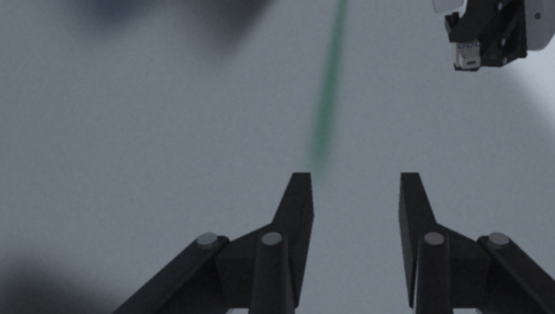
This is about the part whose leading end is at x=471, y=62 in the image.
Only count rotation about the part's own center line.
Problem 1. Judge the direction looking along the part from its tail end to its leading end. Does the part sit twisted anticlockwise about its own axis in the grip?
Yes

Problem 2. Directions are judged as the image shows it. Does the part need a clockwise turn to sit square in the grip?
No

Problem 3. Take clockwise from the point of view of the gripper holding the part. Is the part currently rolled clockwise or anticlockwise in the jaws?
Anticlockwise
